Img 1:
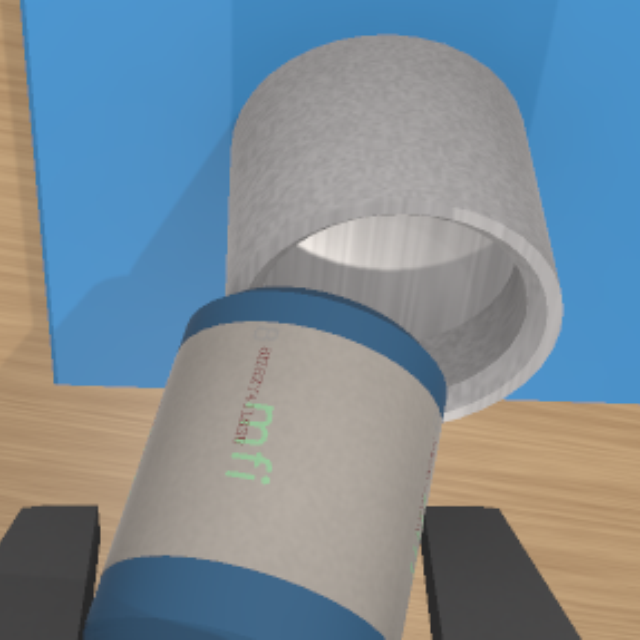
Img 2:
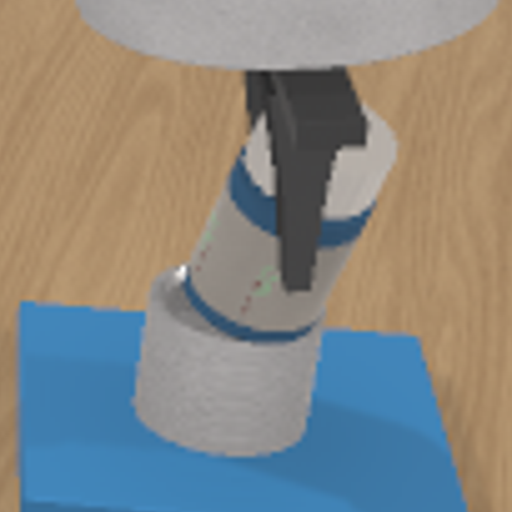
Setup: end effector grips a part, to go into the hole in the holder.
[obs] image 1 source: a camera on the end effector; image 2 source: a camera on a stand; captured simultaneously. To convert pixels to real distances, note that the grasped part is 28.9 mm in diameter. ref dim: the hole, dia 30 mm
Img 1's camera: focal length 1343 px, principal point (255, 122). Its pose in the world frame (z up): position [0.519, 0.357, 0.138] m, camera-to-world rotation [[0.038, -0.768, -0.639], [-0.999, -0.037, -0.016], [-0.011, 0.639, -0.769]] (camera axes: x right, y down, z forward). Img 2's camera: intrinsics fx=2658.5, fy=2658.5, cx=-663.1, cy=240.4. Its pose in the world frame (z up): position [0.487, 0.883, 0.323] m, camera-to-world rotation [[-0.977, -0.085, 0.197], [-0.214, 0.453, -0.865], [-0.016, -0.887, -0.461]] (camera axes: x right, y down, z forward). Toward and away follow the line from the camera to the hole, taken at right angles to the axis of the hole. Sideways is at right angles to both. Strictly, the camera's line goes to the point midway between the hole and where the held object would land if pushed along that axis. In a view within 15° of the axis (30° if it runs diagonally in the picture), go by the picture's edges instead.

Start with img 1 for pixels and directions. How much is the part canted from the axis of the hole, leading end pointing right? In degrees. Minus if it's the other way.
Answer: 15

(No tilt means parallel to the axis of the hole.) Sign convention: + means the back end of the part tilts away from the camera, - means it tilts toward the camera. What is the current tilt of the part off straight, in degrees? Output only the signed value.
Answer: +9

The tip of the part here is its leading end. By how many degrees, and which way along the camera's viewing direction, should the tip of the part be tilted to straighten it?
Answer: 9° away from the camera
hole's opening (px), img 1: (392, 324)
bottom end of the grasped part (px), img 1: (317, 353)
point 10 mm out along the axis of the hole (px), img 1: (399, 396)
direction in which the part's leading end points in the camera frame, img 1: [0.25, -0.74, 0.62]
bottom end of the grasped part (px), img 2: (245, 303)
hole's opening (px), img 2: (236, 300)
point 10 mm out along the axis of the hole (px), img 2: (243, 260)
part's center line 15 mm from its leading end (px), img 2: (270, 253)
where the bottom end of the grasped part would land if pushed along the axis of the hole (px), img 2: (243, 318)
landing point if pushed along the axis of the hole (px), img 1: (317, 326)

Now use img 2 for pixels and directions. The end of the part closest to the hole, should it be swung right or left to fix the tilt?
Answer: It should be swung right.

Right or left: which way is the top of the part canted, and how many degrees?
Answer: Right, 13 degrees
